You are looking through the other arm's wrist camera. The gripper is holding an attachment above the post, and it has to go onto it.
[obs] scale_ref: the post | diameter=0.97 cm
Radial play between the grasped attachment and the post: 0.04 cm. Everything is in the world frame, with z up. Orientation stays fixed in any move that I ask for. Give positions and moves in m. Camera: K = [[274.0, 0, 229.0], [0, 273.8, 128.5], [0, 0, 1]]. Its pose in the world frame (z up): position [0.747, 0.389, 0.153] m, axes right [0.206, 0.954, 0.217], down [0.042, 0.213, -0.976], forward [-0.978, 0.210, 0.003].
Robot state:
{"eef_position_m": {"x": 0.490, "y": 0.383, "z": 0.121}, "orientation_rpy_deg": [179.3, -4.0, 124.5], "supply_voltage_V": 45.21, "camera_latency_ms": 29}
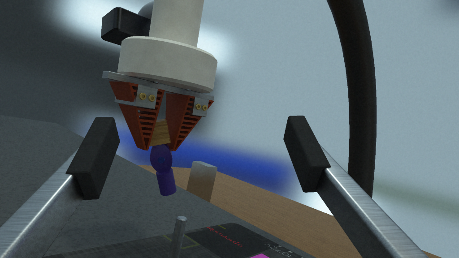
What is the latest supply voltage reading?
45.21 V

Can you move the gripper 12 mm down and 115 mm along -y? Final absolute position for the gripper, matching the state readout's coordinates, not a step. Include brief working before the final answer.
Now at {"x": 0.490, "y": 0.383, "z": 0.121}
Move by {"x": 0.000, "y": -0.115, "z": -0.012}
x: 0.490 + 0.000 = 0.490
y: 0.383 - 0.115 = 0.268
z: 0.121 - 0.012 = 0.109
Final answer: {"x": 0.490, "y": 0.268, "z": 0.109}
